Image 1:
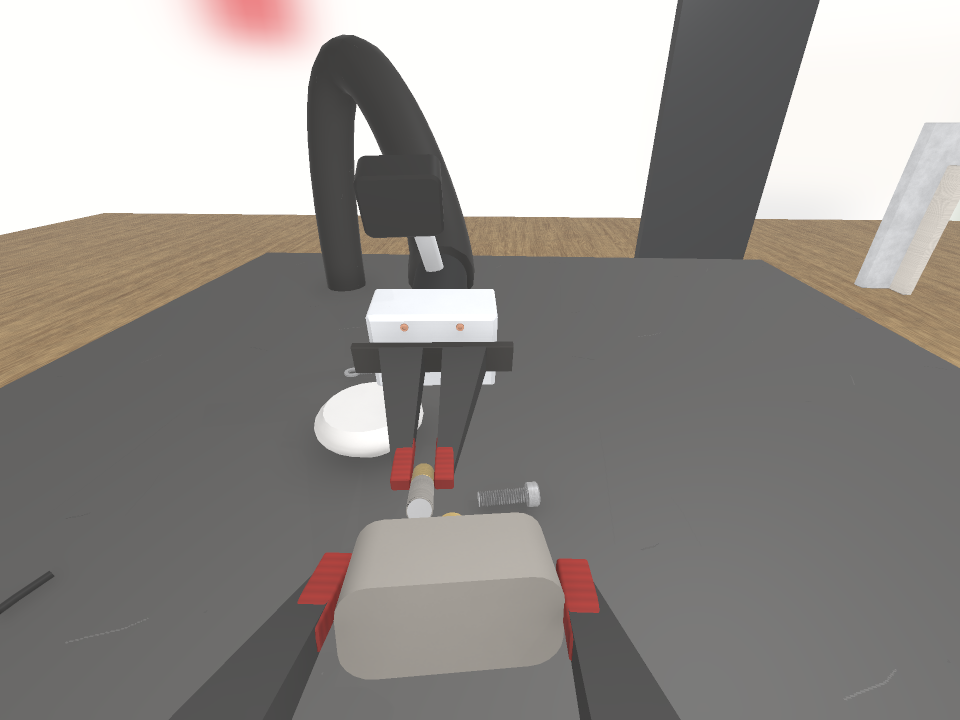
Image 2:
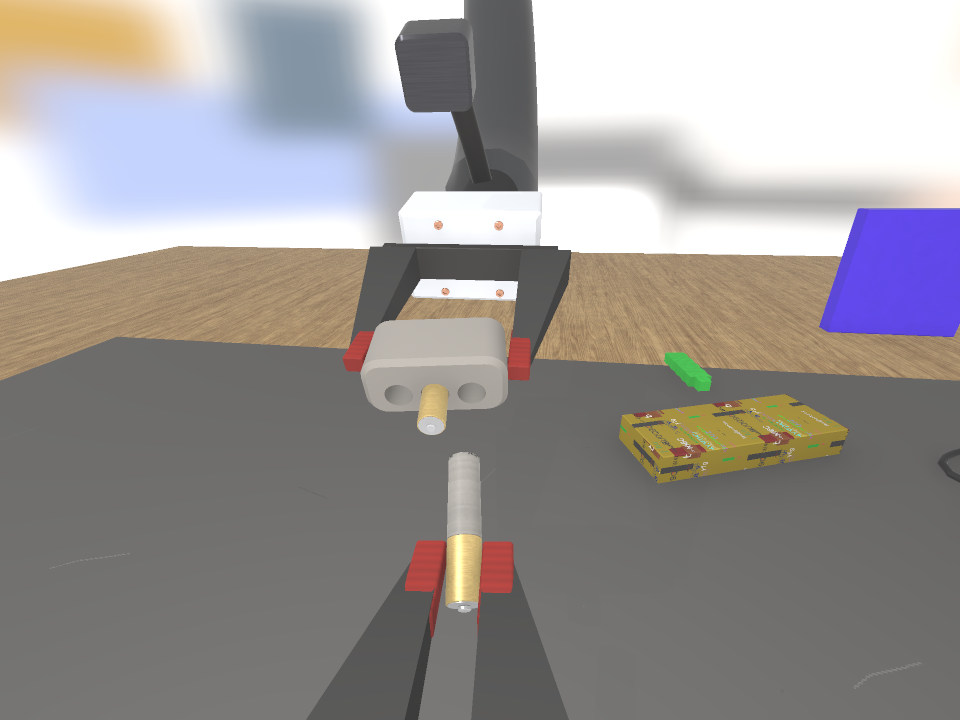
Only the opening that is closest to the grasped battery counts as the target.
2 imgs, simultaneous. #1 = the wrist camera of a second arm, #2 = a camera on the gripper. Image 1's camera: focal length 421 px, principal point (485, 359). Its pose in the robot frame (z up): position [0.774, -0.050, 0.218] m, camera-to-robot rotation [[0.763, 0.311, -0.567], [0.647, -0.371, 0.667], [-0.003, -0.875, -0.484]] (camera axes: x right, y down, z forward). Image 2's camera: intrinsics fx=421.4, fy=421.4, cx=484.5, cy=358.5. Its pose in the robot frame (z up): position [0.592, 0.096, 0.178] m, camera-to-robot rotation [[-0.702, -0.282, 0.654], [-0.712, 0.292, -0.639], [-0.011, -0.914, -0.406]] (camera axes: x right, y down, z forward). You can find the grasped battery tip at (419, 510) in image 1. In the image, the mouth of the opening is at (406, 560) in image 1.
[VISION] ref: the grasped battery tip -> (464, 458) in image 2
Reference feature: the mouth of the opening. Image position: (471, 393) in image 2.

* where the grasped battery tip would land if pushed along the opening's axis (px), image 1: (413, 567)
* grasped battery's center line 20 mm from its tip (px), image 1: (421, 491)
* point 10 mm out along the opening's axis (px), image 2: (471, 411)
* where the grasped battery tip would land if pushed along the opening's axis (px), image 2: (466, 397)

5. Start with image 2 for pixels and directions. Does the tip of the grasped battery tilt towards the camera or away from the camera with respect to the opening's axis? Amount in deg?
11.1° towards

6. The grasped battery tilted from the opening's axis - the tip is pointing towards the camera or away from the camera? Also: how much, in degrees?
11.1° towards
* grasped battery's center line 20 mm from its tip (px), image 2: (464, 517)

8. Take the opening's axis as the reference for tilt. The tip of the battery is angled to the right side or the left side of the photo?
It is angled to the left side.

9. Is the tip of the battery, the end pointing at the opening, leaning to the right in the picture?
No

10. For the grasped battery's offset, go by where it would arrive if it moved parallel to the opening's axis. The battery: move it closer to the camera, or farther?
Closer

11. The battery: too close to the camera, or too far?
Too far
